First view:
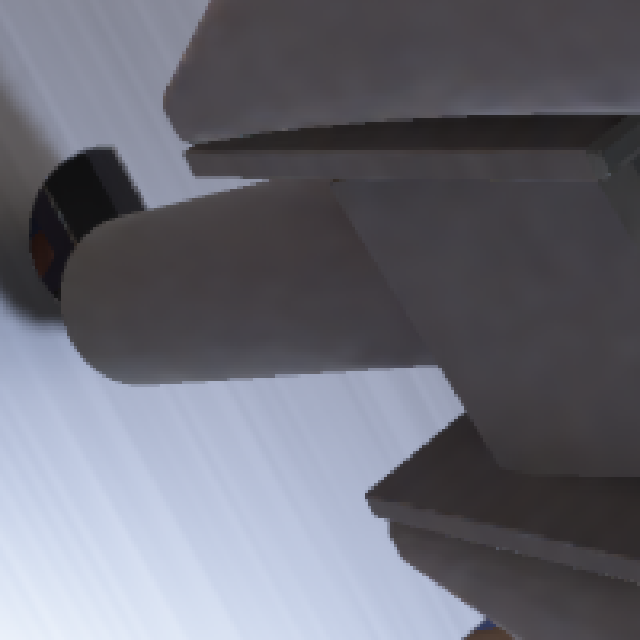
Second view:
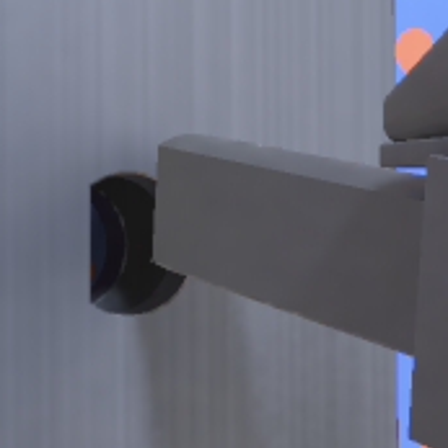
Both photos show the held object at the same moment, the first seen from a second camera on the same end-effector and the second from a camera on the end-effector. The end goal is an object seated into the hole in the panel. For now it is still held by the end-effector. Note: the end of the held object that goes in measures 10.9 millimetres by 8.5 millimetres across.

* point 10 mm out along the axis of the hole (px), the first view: (181, 237)
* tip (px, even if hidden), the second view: (187, 202)
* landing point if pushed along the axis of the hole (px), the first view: (98, 296)
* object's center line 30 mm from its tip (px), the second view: (391, 257)
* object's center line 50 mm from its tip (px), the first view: (600, 227)

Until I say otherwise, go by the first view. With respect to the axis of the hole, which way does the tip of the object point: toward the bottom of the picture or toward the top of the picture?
down

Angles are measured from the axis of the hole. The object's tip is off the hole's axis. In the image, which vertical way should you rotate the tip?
Up
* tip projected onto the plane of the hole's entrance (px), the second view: (161, 203)
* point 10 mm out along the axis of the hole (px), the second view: (183, 243)

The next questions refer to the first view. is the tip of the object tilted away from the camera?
yes

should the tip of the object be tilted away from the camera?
no
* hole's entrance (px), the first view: (107, 233)
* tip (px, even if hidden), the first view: (134, 300)
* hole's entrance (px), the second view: (130, 244)

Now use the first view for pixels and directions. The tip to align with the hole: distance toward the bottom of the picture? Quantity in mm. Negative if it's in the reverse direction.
-4.2

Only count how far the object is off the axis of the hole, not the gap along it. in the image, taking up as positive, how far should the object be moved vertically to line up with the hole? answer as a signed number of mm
+4.2 mm

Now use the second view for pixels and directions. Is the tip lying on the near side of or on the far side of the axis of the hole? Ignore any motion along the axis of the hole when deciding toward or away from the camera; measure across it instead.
far side

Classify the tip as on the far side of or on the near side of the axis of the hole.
far side
